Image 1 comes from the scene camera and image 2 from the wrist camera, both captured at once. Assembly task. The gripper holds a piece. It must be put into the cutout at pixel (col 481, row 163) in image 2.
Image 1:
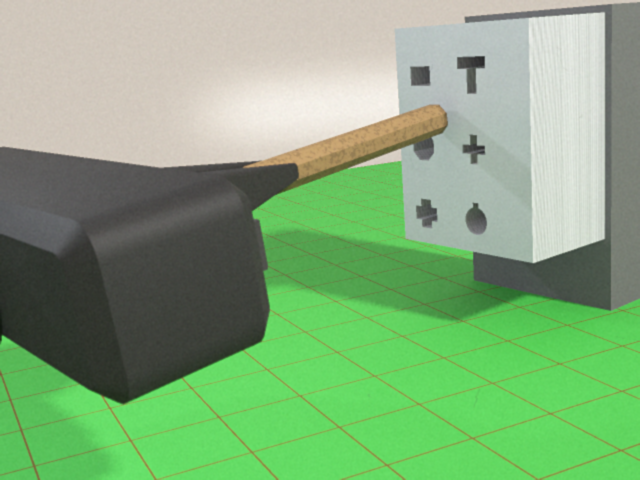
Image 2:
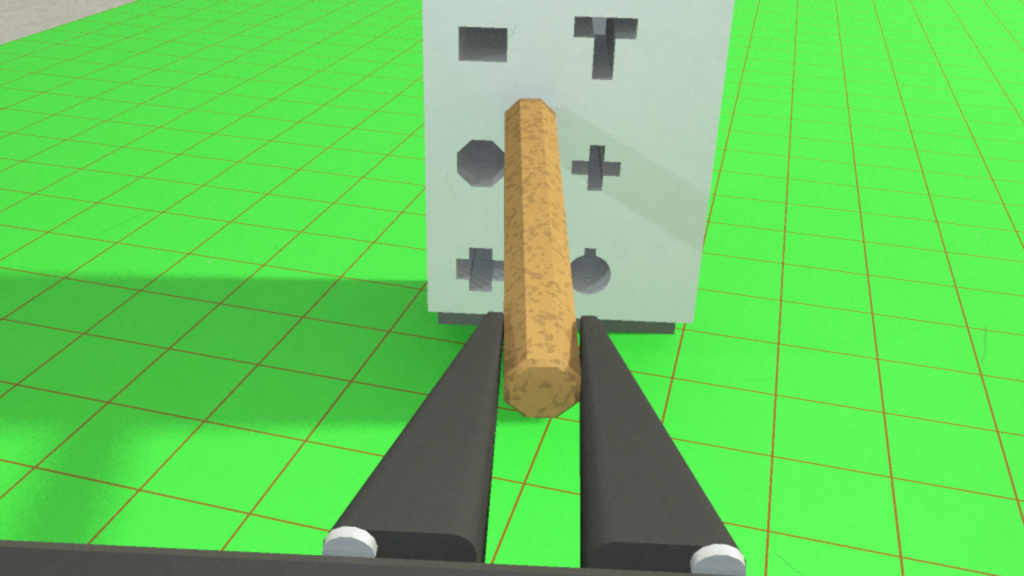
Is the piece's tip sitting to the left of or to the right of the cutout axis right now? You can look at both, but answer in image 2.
right
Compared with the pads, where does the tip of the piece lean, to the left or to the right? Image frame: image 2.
left
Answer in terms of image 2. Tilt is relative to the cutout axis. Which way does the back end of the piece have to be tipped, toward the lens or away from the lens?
Toward the lens
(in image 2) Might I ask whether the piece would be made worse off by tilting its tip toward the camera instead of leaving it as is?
Yes
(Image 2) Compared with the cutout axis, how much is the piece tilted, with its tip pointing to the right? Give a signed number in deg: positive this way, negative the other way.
-4
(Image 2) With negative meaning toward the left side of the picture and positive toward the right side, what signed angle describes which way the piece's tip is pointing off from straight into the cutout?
-4°
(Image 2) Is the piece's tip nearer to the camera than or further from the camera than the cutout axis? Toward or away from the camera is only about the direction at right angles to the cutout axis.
nearer
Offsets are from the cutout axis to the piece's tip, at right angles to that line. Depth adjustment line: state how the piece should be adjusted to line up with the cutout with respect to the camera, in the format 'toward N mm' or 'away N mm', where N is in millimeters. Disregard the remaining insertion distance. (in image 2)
away 12.3 mm
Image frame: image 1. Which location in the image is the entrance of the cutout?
[423, 146]
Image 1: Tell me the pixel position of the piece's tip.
[437, 118]
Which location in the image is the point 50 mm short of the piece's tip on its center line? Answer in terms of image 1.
[340, 152]
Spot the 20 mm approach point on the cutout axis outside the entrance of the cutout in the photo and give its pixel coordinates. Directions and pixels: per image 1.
[384, 153]
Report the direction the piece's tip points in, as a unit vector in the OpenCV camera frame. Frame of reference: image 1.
[0.73, -0.31, 0.60]
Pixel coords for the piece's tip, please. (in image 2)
[529, 120]
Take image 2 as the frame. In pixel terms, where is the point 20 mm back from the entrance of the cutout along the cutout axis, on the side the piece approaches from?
[474, 198]
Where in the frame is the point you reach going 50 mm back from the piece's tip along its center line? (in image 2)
[535, 244]
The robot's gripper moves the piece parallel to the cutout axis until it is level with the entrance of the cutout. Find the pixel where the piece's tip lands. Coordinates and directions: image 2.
[529, 117]
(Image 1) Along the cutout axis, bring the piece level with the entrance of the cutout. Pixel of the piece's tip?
[442, 117]
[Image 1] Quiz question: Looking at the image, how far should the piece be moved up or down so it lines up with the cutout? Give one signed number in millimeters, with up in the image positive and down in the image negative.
-9.3 mm
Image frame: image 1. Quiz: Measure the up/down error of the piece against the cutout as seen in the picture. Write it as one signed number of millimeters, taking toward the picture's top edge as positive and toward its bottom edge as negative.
+9.3 mm
